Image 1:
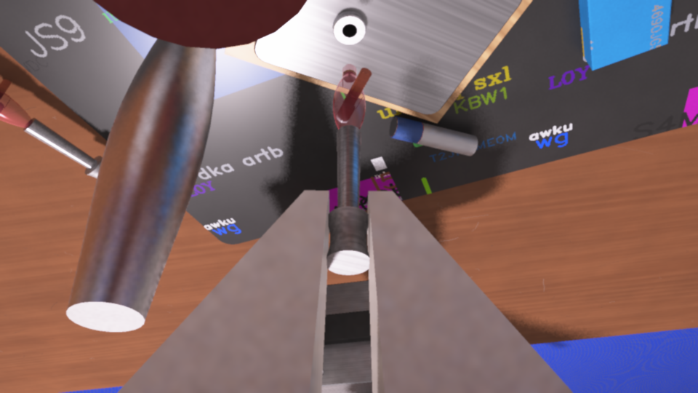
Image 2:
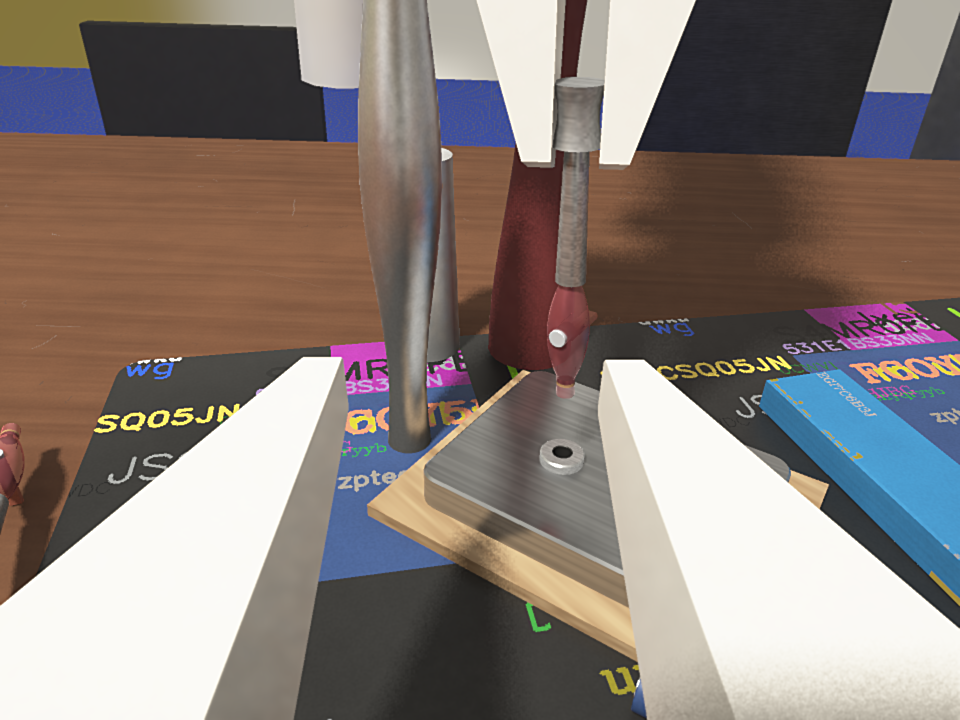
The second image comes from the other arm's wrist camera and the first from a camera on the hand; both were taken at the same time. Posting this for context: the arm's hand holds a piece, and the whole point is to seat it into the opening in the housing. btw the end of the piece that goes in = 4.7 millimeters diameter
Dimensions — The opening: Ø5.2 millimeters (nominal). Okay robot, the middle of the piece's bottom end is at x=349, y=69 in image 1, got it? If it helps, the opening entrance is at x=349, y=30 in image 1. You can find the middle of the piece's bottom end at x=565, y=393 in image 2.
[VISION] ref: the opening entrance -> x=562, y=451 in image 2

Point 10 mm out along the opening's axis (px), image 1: x=350, y=46
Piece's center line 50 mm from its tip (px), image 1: x=348, y=181
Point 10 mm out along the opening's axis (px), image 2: x=565, y=422
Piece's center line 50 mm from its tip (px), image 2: x=574, y=204
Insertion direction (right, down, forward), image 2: [-0.03, 0.84, 0.54]
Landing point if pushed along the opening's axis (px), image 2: x=558, y=455
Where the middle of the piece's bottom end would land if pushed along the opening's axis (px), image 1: x=347, y=35
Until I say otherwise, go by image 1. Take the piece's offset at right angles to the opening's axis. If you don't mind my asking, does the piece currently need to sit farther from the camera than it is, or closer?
closer
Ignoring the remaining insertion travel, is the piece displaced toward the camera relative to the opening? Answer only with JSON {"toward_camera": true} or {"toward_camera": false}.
{"toward_camera": false}
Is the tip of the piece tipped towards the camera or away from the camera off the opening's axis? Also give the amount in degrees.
Away, 1°
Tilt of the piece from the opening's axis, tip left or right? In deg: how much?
Right, 3°
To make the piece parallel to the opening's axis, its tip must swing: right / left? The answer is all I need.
Left
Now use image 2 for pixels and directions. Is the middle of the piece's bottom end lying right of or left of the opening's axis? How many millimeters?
Left, 1.0 mm
